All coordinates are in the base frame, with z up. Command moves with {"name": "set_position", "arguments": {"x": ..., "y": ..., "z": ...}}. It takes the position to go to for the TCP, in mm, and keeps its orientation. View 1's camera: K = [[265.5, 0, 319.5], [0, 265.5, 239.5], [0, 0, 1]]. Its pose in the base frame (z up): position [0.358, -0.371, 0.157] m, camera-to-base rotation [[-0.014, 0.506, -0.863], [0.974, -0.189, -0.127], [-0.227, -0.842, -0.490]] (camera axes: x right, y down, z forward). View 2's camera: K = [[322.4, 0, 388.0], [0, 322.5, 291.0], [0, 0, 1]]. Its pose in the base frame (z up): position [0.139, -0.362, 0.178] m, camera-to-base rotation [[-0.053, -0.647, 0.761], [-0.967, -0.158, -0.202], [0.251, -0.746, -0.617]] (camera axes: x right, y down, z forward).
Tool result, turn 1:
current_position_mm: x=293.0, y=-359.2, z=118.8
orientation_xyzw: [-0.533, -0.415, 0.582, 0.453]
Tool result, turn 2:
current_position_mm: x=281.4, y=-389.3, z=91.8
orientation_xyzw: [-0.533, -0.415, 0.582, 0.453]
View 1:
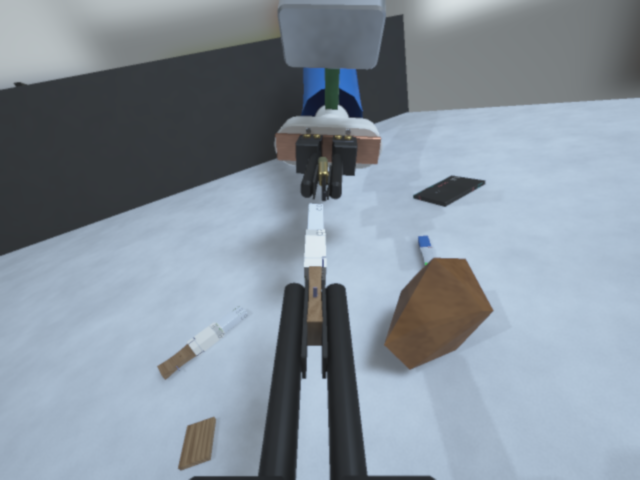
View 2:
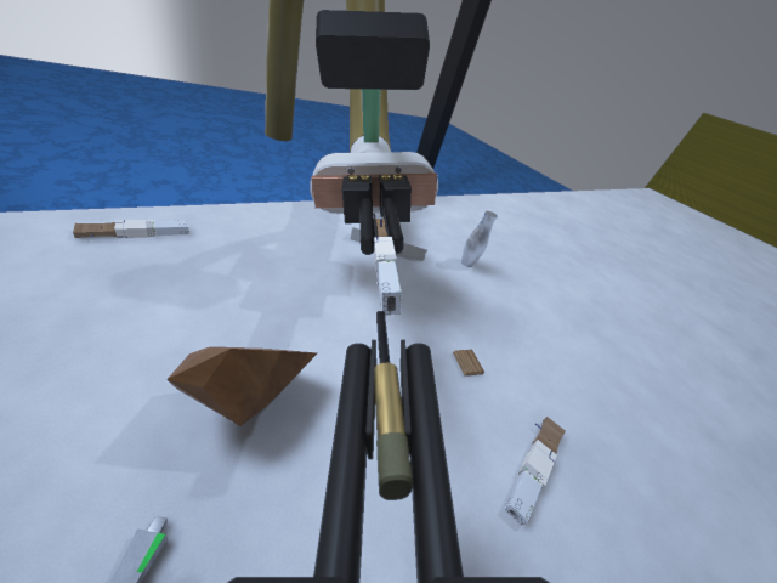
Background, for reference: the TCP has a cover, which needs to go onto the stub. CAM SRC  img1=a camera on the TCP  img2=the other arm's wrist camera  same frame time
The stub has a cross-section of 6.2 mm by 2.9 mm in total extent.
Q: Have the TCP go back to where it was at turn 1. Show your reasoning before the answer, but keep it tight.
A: Now at x=281.4, y=-389.3, z=91.8
Move by x=11.6, y=30.1, z=27.0
x: 281.4 + 11.6 = 293.0
y: -389.3 + 30.1 = -359.2
z: 91.8 + 27.0 = 118.8
Answer: {"name": "set_position", "arguments": {"x": 293.0, "y": -359.2, "z": 118.8}}
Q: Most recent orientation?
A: [-0.533, -0.415, 0.582, 0.453]
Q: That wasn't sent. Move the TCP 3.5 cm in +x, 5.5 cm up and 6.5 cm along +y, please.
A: {"name": "set_position", "arguments": {"x": 316.4, "y": -324.3, "z": 146.8}}
